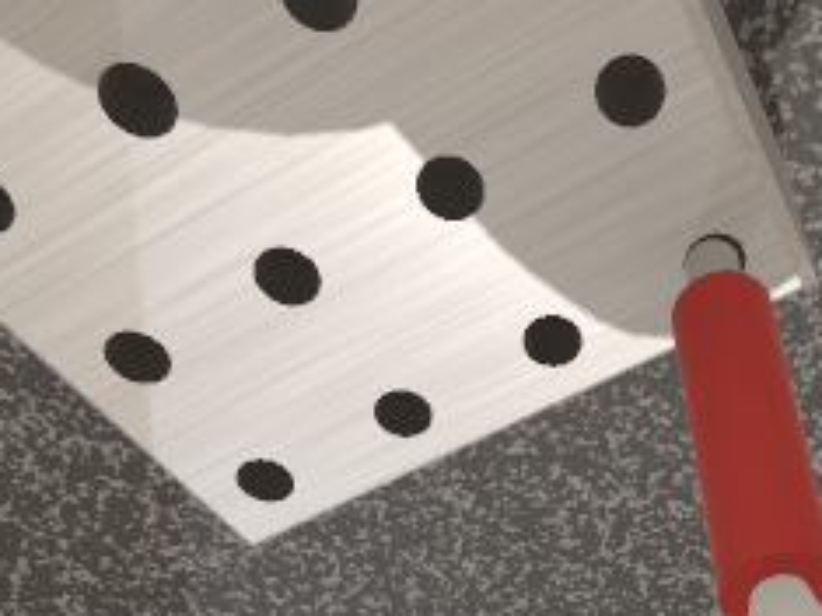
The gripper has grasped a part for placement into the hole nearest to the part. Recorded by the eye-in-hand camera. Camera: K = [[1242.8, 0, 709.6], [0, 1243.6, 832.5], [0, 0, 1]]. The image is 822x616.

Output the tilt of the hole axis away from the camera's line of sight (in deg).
34.4
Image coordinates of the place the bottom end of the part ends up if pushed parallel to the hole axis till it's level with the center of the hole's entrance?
(711, 263)
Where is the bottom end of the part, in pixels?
(711, 263)
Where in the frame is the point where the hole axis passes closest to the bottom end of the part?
(715, 263)
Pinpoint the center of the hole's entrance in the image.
(715, 262)
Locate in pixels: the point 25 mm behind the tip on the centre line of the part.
(741, 407)
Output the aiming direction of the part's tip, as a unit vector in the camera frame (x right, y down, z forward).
[-0.12, -0.85, 0.52]
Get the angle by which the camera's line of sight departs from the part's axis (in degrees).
34.5
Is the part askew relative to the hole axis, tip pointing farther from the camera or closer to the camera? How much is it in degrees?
0.1° closer
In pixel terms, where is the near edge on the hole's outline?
(709, 234)
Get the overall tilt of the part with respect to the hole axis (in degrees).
0.1
